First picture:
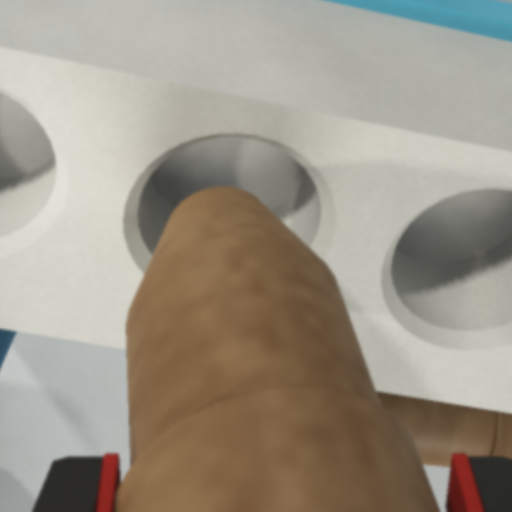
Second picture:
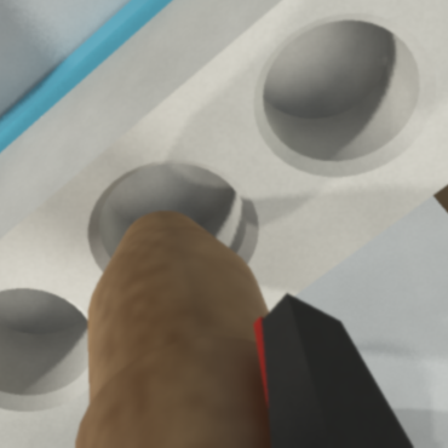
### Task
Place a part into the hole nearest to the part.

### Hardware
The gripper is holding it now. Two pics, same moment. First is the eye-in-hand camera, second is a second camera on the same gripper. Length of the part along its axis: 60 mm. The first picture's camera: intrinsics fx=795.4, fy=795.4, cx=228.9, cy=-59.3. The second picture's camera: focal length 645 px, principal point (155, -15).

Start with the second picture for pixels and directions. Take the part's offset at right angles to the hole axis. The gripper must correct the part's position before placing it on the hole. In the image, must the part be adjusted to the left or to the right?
To the right

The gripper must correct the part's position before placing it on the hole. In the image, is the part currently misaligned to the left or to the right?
To the left

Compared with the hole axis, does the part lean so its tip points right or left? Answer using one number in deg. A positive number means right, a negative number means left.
-6

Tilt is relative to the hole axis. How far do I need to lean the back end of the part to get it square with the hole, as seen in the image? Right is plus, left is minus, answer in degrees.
-6°

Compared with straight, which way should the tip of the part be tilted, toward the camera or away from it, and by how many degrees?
Toward the camera, 4°

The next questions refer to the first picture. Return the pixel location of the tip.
(217, 228)

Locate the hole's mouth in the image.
(229, 224)

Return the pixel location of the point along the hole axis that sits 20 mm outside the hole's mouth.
(234, 332)

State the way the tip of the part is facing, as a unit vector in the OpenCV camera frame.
[-0.15, -0.37, 0.92]

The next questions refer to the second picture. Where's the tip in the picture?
(162, 247)

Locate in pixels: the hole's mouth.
(173, 233)

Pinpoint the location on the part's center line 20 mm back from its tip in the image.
(178, 329)

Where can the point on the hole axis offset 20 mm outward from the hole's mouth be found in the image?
(180, 320)

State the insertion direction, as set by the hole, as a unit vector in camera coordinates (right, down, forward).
[-0.02, -0.31, 0.95]

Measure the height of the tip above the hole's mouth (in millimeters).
2.6

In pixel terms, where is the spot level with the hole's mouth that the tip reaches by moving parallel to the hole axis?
(161, 237)

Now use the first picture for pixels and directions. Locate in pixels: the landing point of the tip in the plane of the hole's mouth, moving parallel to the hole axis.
(217, 216)

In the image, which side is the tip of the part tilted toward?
Left

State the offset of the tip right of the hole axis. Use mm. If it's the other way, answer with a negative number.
-1.8

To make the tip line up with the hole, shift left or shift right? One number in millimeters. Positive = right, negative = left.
1.8
